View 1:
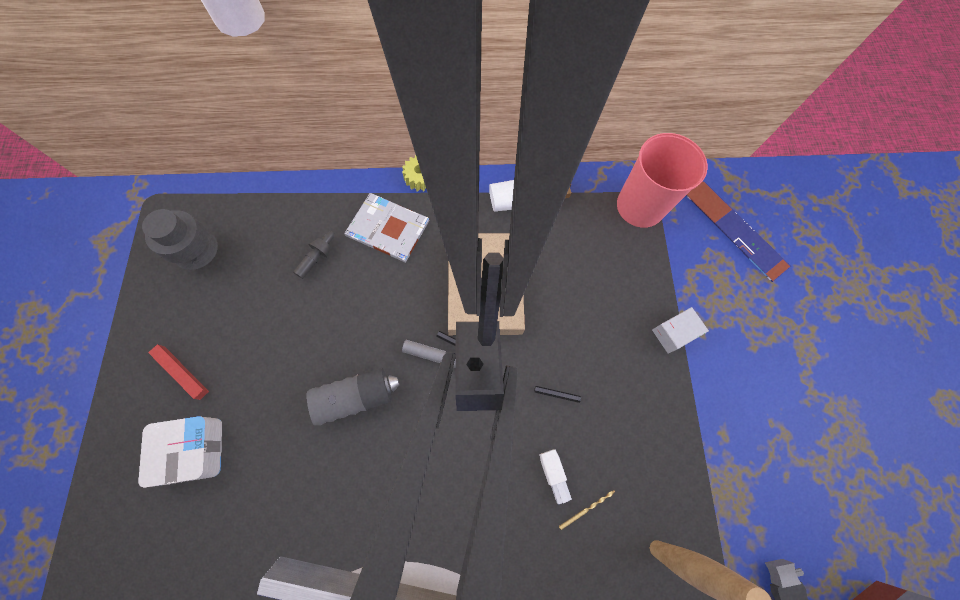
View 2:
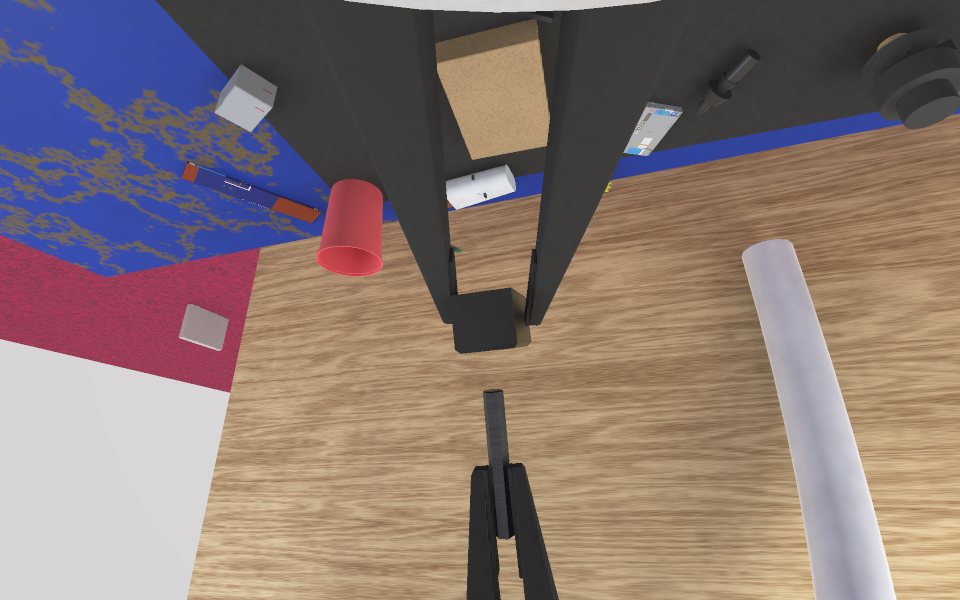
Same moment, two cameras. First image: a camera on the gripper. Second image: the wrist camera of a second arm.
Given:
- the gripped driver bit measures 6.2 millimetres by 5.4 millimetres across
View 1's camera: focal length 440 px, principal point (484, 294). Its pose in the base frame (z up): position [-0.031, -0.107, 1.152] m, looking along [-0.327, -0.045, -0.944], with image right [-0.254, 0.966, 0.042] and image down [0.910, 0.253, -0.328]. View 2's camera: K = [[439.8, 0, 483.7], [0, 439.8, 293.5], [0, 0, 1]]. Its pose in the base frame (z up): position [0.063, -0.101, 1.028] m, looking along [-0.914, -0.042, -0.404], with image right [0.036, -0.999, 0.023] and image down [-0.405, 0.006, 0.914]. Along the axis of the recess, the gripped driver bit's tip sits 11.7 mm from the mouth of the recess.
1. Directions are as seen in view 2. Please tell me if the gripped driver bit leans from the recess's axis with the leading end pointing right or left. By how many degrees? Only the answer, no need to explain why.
Right, 1 deg

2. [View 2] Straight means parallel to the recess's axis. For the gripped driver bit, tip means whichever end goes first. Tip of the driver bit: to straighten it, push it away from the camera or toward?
Away

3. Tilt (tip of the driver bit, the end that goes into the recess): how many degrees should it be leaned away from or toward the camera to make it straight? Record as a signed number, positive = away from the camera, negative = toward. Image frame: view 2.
2°

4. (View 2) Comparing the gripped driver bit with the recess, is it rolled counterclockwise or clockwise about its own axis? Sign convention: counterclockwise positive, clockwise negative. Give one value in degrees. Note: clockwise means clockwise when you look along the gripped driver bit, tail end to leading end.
-1

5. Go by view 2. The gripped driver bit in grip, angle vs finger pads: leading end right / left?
Right

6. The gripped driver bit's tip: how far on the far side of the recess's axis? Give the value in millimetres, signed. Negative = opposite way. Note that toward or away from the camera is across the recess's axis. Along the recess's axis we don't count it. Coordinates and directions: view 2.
4

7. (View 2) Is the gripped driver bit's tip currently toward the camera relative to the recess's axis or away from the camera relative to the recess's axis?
Away
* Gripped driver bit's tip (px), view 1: (486, 340)
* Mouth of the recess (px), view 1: (474, 364)
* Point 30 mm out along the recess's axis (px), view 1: (475, 319)
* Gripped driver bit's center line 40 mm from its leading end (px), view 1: (493, 261)
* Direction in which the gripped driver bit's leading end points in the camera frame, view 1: [-0.05, 0.63, 0.78]
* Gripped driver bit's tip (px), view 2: (492, 390)
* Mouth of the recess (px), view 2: (499, 349)
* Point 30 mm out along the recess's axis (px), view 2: (511, 456)
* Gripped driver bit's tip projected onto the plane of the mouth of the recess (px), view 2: (488, 350)
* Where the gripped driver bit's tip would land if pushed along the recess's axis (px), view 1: (485, 356)

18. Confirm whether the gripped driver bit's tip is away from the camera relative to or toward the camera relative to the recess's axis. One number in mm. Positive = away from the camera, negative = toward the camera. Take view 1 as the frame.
3

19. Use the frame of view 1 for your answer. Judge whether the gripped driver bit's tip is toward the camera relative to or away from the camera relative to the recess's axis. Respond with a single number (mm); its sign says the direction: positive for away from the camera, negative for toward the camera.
3

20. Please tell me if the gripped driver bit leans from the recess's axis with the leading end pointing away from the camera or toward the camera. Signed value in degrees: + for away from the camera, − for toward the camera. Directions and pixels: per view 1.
-2

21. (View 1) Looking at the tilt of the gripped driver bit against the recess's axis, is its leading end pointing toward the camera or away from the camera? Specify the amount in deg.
Toward, 2 deg

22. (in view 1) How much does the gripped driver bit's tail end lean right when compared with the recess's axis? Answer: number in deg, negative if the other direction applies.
2

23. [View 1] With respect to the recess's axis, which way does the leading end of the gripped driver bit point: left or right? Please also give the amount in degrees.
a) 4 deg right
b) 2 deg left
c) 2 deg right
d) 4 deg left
b
